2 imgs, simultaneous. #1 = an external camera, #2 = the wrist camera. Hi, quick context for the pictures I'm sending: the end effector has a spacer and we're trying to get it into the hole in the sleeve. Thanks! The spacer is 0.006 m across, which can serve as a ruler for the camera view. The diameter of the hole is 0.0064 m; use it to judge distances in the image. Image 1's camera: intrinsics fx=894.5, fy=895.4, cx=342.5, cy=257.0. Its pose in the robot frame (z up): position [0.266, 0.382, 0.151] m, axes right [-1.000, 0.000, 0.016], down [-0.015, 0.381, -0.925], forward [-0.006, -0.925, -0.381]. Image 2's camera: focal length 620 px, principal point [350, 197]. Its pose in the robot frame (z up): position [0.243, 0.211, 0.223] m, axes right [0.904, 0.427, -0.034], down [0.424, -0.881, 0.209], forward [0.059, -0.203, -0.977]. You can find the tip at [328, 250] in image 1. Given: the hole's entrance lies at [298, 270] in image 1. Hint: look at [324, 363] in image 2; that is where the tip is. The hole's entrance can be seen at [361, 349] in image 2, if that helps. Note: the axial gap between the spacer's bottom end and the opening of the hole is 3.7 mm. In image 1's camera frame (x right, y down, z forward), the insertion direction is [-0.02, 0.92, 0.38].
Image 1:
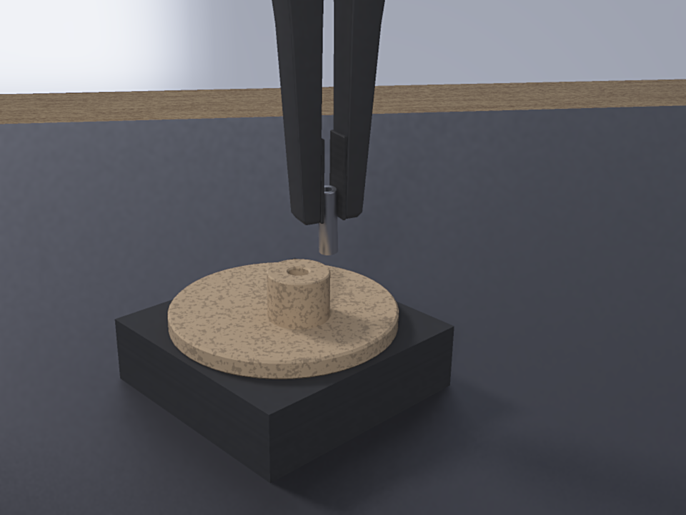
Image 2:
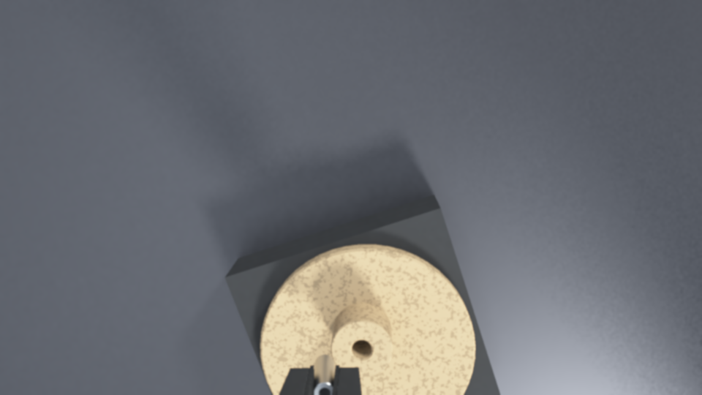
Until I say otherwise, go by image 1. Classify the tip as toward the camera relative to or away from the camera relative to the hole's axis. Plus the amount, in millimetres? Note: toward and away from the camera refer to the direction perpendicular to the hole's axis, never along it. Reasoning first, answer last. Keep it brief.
Image 1: tip at [328, 250], hole at [298, 270]
Image 2: tip at [324, 363], hole at [361, 349]
Let g be the gap along the axis, d the offset away from image 1's camera, and s the offset to the right in image 1
s ≈ 9.2 mm
In image 1 it looks 6.3 mm out along the axis: 0.92 g + 0.39 d - 0.01 s = 6.3
In image 2 it looks 4.7 mm out along the axis: 0.44 g + 0.84 d - 0.33 s = 4.7
Solving: g = 3.9 mm, d = 7.2 mm
Final answer: Away, 7.2 mm
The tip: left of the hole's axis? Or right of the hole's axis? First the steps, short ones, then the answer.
Tip at [328, 250], hole at [298, 270]
Gap along the axis ≈ 3.7 mm
Pushed straight in, it lands at [328, 261]
Its miss has a component of 29.9 px right
Scale that way ≈ 3.23 px/mm
Offset = 29.9 / 3.23 = 9.3 mm
Final answer: Right
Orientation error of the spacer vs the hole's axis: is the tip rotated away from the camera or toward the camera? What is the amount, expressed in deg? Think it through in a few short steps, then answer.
Tip at [328, 250]
20 mm back along its center line: [327, 192]
If it were straight, that would be at [329, 189]
The difference has a component of 2.3 px toward the camera
At about 1.04 px/mm, that's 2.3 / 1.04 = 2.2 mm
Its rear end leans asin(2.2 / 20) = 6° that way, so its tip points away from the camera
Final answer: Away, 6°
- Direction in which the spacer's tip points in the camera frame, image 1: [0.02, 0.88, 0.48]
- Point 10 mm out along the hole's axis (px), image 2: [361, 365]
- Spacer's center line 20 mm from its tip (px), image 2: [324, 391]
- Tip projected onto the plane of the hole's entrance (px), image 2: [325, 358]
